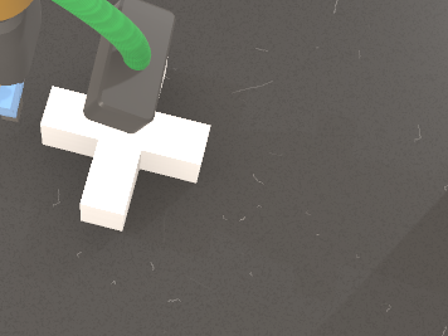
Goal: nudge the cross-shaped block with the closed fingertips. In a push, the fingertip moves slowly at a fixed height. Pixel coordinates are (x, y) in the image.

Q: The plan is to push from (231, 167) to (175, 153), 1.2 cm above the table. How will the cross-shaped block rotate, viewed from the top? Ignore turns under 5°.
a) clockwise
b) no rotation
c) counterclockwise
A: b
